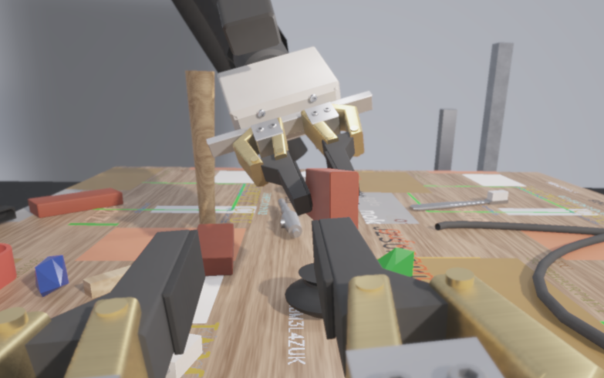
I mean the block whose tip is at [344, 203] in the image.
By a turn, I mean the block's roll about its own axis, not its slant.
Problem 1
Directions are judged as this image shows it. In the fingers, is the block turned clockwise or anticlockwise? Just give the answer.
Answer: Clockwise

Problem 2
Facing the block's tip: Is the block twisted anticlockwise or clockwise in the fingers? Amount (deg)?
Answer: Clockwise, 17°

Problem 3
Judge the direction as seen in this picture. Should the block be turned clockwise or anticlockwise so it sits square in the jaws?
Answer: Anticlockwise
